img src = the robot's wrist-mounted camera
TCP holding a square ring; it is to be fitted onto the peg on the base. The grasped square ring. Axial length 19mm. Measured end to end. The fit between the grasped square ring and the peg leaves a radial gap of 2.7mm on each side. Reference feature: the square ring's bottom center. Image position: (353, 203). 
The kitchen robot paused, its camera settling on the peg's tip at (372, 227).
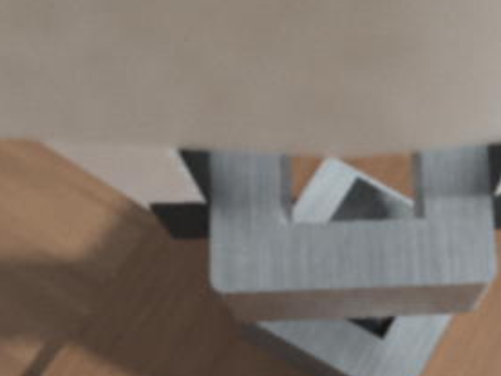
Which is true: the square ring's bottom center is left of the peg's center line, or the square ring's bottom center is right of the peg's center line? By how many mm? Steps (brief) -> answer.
Bottom at (353, 203), peg at (372, 227)
Gap along the axis ≈ 5.1 mm
Pushed straight on, it lands at (351, 217)
Its miss has a component of 22.6 px left
Scale that way ≈ 6.34 px/mm
Offset = 22.6 / 6.34 = 3.6 mm
=> left, 3.6 mm
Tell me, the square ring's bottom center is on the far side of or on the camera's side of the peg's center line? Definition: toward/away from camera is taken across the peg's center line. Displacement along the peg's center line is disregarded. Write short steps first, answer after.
Bottom at (353, 203), peg at (372, 227)
Gap along the axis ≈ 5.1 mm
Pushed straight on, it lands at (351, 217)
Its miss has a component of 6.6 px away from the camera
Scale that way ≈ 5.81 px/mm
Offset = 6.6 / 5.81 = 1.1 mm
=> far side
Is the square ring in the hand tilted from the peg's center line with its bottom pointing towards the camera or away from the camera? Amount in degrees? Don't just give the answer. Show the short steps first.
If it were straight, the square ring would be seen about 25° from end-on
It's seen about 20° from end-on
Its upper end leans 25 - 20 = 5° towards the camera, so its bottom points away from the camera
=> away, 5°
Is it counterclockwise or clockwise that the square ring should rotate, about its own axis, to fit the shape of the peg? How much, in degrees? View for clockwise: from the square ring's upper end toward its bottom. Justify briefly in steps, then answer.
Across its bottom, its midline runs from (233, 207) to (469, 200)
Matched to the peg, that would run from (251, 147) to (456, 259)
So it's rolled about 32° counterclockwise
=> clockwise, 32°
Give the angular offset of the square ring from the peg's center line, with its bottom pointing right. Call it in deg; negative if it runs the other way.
3
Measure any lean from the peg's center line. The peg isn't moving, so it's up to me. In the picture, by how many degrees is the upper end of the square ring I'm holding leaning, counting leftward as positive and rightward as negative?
3°
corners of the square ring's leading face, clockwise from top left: (232, 97), (461, 93), (477, 313), (235, 323)
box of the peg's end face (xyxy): [316, 175, 427, 280]
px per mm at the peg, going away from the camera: 5.8
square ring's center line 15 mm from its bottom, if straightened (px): (358, 157)
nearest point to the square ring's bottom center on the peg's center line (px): (375, 214)
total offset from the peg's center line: 3.7 mm
